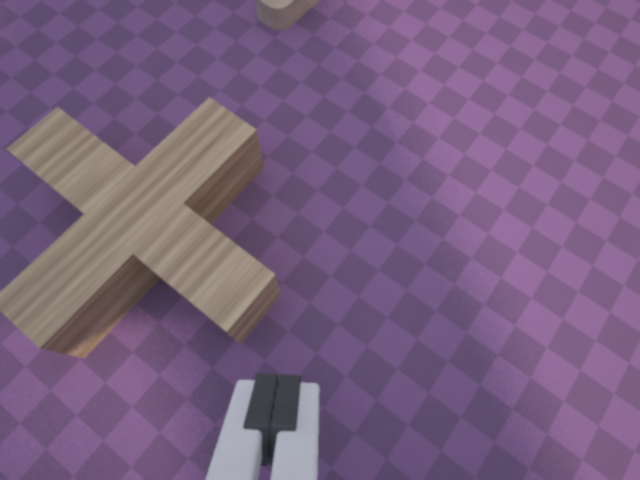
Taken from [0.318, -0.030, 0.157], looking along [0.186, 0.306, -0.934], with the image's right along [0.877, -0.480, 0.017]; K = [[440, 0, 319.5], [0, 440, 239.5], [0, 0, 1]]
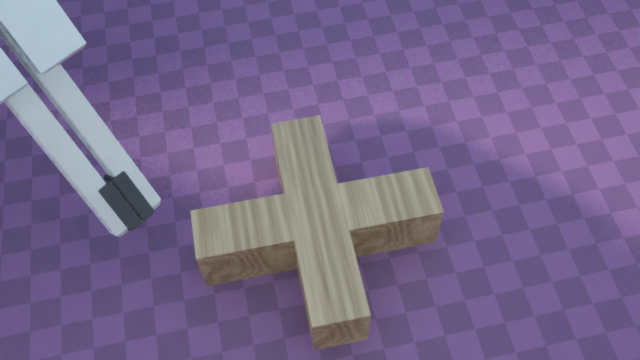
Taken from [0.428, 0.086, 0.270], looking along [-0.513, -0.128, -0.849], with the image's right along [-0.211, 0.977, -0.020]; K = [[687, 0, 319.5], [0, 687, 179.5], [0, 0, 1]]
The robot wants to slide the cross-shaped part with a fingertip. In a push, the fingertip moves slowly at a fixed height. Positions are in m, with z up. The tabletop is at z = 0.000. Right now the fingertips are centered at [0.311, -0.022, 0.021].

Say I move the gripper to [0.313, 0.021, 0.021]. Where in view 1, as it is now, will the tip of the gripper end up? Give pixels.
[222, 267]

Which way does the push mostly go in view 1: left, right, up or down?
up

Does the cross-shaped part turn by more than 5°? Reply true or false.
true

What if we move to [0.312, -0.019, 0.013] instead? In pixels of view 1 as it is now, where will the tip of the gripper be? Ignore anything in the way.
[280, 384]

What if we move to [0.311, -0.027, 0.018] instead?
[287, 409]

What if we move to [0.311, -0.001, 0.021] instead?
[247, 328]

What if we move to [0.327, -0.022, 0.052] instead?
[328, 353]
